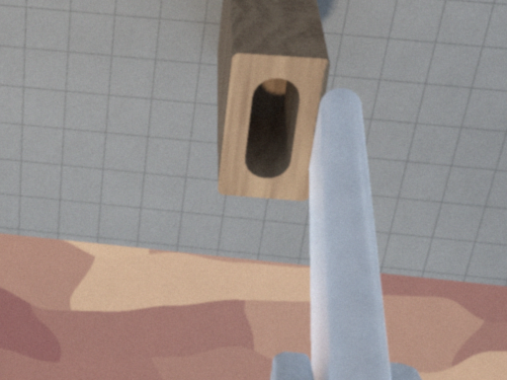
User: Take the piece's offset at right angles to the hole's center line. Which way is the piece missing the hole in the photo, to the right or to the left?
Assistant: It's missing it to the right.
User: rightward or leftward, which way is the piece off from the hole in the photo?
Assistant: rightward
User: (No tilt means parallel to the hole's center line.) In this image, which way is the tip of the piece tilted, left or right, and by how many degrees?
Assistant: Right, 3 degrees
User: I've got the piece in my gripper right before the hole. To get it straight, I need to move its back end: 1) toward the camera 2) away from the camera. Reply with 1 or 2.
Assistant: 2
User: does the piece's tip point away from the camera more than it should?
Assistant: yes
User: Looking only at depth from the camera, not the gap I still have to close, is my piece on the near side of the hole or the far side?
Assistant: It's on the near side.
